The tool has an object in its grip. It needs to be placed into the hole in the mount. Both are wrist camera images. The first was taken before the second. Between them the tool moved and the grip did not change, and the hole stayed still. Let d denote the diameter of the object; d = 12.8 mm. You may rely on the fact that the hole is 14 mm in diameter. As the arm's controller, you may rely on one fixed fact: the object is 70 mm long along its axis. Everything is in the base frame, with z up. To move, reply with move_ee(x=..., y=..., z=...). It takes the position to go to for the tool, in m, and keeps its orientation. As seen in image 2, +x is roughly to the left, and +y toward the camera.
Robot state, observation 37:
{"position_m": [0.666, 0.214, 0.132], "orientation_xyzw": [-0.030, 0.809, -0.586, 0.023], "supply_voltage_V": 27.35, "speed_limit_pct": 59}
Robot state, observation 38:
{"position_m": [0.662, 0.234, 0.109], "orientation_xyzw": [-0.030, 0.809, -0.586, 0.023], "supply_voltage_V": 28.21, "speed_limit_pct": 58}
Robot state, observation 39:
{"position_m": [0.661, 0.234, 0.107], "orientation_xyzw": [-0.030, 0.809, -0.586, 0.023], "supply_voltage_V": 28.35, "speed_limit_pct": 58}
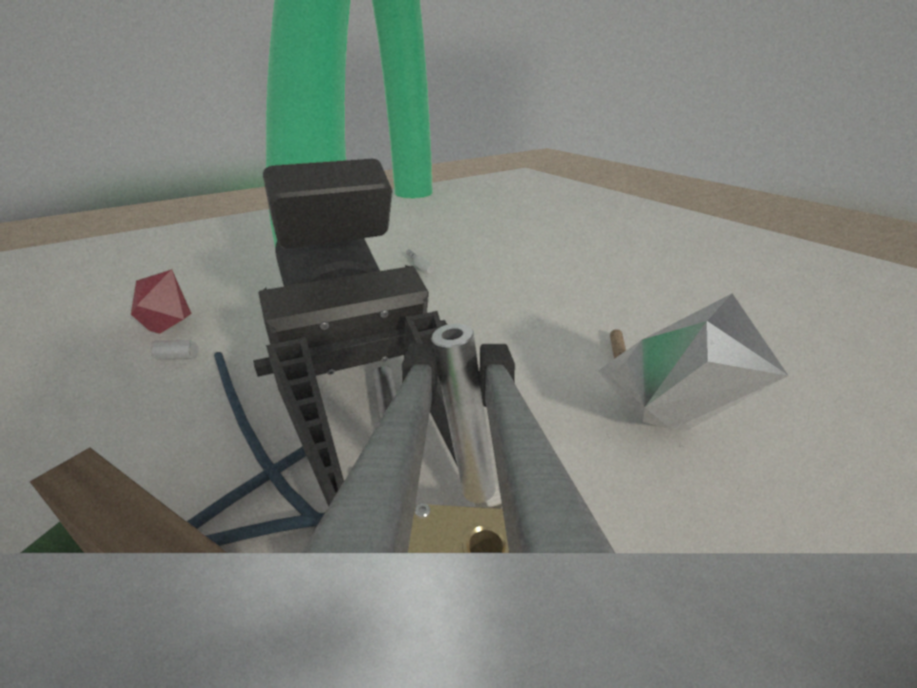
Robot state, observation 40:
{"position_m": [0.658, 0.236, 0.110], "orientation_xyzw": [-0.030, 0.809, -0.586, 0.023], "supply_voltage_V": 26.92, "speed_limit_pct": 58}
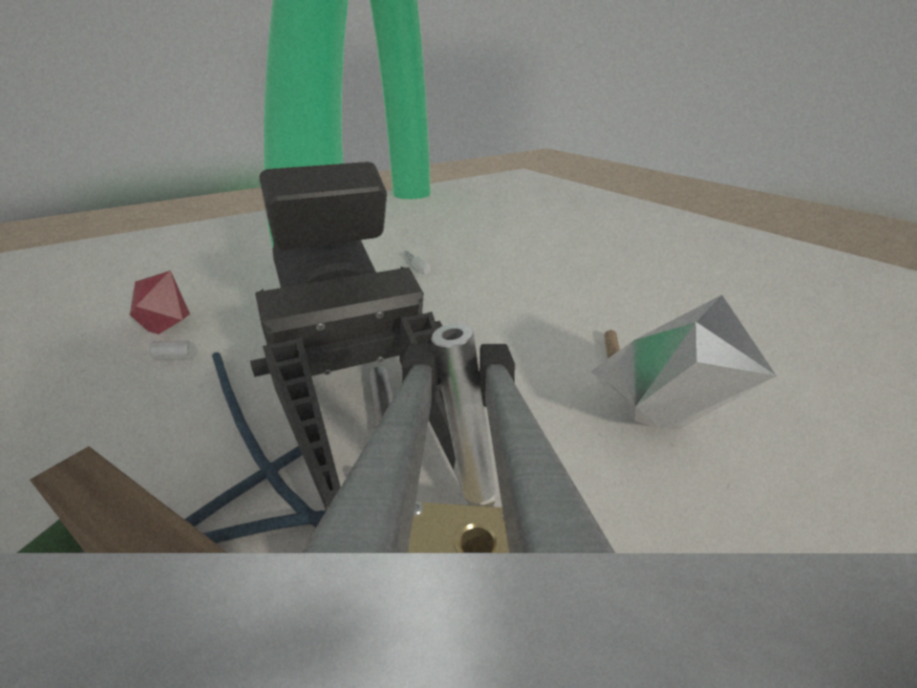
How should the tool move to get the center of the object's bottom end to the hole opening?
move_ee(x=0.658, y=0.240, z=0.082)

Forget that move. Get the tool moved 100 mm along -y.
move_ee(x=0.658, y=0.136, z=0.110)

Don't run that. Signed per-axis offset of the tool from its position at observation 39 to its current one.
[-0.003, 0.002, 0.003]
